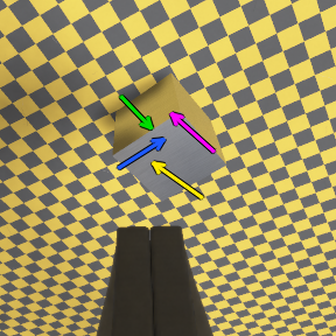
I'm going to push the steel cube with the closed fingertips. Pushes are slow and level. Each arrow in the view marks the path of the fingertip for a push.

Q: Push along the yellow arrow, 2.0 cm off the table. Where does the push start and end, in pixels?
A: From (201, 197) to (153, 163)

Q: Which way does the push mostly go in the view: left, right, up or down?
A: left

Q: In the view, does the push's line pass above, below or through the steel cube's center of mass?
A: Below it

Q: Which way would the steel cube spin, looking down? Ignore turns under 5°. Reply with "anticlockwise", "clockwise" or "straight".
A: clockwise
